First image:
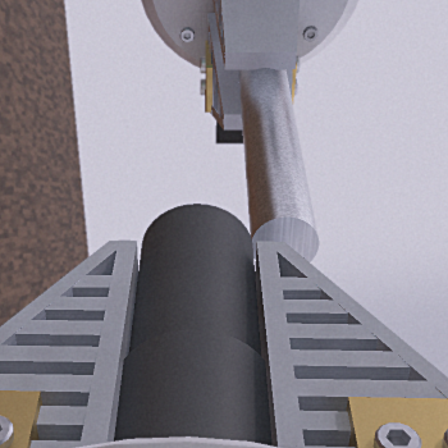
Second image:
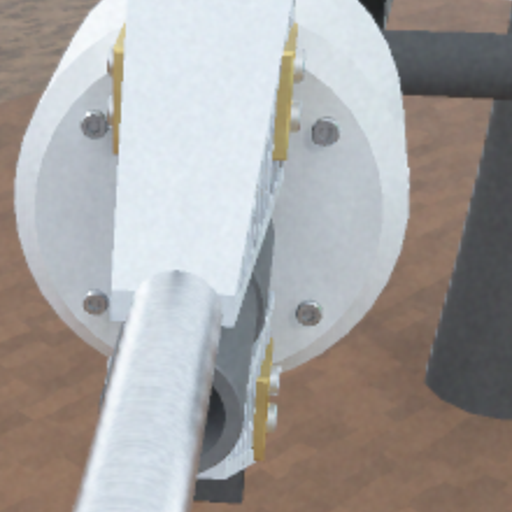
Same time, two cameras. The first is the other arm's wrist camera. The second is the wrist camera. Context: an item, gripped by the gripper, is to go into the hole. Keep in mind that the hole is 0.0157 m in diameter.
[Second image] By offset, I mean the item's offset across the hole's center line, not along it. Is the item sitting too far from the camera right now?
No
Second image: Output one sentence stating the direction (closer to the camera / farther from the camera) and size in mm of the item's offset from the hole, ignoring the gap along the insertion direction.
The item is 16.3 mm closer to the camera.
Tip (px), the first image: [284, 245]
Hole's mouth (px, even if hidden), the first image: [197, 249]
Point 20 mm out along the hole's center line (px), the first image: [198, 193]
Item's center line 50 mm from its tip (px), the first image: [268, 124]
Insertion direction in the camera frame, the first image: [-0.05, 0.60, -0.80]
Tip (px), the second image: [176, 314]
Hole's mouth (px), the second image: [170, 416]
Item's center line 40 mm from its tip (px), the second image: [142, 467]
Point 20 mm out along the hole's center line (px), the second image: [155, 490]
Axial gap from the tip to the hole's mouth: 1.1 mm
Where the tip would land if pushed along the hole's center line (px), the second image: [176, 310]
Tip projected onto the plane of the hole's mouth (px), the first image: [285, 248]
